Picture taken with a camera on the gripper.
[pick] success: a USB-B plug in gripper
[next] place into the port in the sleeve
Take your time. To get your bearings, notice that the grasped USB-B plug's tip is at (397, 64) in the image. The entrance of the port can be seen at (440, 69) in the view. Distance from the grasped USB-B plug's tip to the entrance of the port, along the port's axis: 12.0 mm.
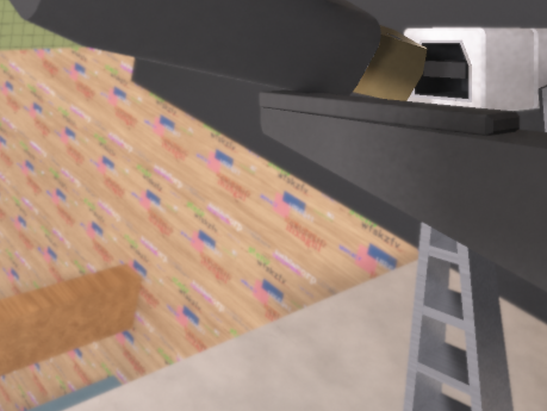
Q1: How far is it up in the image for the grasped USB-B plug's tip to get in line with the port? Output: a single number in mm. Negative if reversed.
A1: -1
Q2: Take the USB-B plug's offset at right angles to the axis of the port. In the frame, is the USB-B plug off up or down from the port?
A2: up
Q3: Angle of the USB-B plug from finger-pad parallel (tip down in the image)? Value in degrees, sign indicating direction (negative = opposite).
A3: +11
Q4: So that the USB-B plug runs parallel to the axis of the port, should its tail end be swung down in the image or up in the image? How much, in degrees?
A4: Down, 11°
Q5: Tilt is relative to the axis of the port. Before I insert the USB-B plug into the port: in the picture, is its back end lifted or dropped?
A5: Lifted
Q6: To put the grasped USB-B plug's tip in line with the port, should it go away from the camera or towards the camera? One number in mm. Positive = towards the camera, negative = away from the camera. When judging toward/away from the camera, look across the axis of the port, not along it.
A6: -2
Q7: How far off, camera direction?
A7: 2 mm too close to the camera.
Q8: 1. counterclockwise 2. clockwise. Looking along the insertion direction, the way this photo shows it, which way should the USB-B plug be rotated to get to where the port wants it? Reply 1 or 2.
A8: 1
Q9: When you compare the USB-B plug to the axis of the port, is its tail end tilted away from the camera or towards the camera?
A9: Towards
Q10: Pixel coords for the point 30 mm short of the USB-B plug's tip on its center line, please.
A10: (224, 15)
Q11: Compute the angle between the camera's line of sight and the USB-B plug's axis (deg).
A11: 36°
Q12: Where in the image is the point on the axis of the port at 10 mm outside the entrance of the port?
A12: (396, 72)
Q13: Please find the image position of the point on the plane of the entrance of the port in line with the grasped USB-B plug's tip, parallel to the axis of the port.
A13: (451, 62)
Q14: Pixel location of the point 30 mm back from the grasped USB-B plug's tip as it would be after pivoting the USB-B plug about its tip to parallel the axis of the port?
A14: (217, 71)
